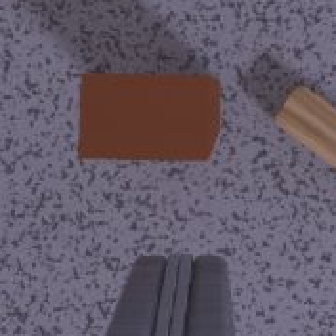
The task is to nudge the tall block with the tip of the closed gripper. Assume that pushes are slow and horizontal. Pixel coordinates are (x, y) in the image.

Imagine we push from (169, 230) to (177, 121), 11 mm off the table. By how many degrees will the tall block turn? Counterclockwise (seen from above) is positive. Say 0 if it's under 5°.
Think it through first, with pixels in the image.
In the image, it goes mostly up.
The center of mass is at (167, 109). Projected to the push's height, it's at (179, 106).
The push's line passes through the center of mass.
Pushing up, through the center of mass, slides it with almost no turn.
Answer: 0
